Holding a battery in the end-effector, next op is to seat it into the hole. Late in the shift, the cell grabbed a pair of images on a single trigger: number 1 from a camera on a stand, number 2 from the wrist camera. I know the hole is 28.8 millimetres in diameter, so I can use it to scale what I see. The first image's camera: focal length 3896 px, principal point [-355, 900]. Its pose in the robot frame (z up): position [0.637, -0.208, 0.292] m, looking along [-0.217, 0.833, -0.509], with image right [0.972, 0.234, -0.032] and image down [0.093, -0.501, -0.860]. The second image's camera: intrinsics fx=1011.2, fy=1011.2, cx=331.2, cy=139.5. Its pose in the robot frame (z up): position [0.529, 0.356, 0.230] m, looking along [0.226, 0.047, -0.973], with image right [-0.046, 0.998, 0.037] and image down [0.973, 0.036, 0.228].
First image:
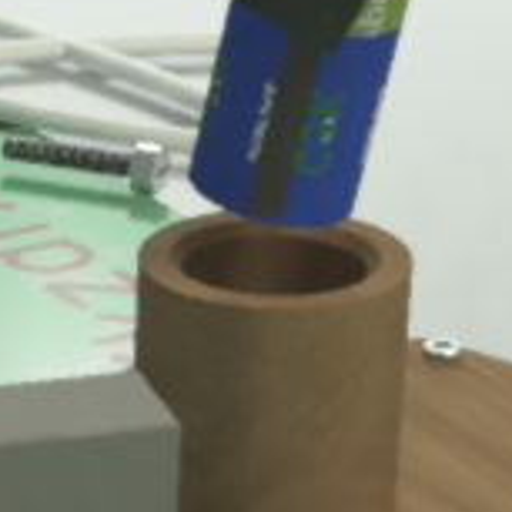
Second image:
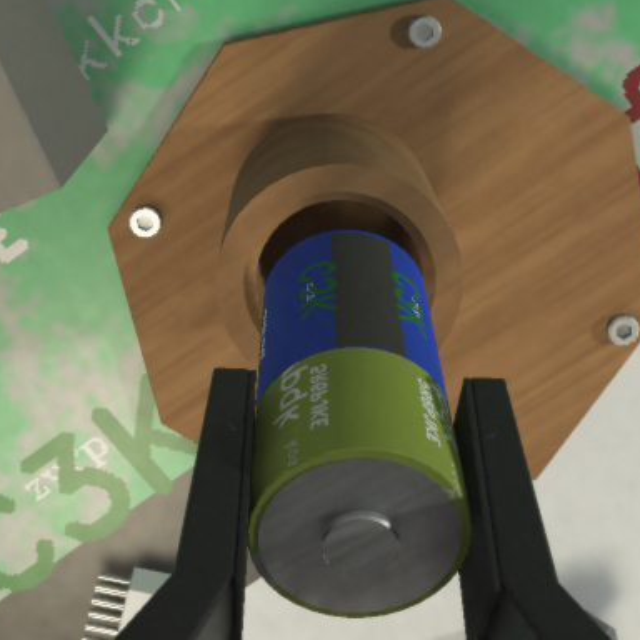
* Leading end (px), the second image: [344, 299]
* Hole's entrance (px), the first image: [274, 256]
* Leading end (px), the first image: [269, 193]
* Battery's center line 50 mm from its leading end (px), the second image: [360, 539]
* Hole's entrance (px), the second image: [340, 284]
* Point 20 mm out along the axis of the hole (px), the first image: [281, 132]
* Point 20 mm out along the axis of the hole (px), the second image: [346, 333]
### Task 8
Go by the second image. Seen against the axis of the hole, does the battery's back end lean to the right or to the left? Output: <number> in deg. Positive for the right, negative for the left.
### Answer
-2
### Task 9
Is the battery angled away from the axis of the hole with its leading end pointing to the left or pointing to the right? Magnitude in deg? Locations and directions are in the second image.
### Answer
Right, 2°
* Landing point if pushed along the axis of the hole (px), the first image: [266, 255]
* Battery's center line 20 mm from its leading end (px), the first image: [301, 70]
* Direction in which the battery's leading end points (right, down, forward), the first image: [-0.15, 0.83, 0.54]
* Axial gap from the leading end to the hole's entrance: 10.1 mm
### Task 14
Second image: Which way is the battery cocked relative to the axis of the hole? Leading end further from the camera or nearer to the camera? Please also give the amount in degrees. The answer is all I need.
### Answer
Nearer, 10°
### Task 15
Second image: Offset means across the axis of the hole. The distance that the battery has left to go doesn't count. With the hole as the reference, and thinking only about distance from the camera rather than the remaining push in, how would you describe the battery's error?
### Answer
Closer to the camera than the target
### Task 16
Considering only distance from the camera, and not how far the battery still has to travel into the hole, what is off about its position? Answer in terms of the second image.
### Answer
It is too close to the camera
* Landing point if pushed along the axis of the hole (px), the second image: [341, 277]
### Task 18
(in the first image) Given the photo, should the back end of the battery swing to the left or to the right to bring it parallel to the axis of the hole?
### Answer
Left
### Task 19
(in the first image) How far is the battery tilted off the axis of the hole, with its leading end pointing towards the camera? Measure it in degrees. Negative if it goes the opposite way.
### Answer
-1
